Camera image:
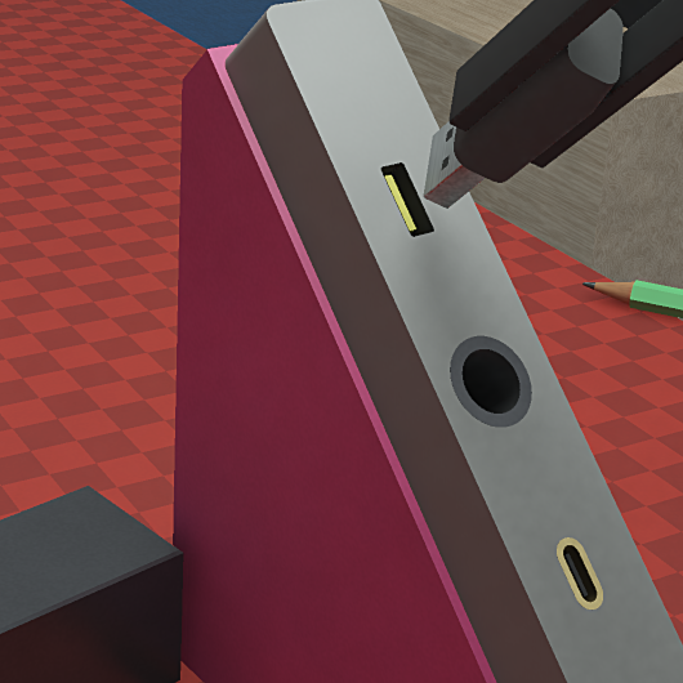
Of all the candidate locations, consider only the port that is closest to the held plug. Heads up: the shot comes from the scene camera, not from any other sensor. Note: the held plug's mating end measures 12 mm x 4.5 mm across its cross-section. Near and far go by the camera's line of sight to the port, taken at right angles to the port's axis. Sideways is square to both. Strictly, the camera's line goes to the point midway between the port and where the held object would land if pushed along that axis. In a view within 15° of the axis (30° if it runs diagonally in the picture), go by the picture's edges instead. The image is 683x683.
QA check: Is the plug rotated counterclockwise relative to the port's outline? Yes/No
No
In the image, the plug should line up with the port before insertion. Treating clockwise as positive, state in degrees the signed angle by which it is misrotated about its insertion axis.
+37°
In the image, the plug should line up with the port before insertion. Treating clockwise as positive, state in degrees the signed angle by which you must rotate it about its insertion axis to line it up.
-37°
